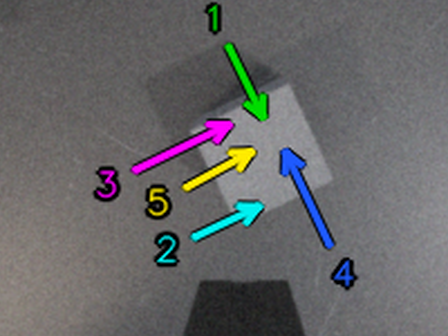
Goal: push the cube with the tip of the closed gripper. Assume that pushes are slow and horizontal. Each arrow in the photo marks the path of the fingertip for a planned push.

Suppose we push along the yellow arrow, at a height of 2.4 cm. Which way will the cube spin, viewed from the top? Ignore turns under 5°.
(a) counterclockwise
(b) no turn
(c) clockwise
b
